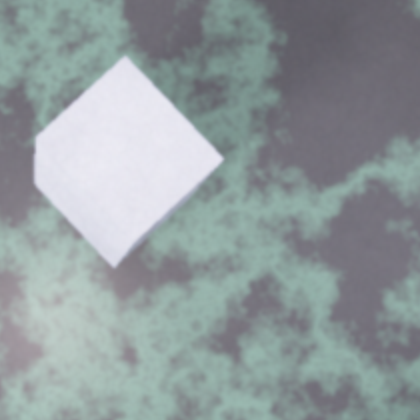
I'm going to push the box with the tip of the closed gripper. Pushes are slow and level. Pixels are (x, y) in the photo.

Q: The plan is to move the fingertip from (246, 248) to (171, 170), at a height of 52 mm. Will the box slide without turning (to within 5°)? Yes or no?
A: No
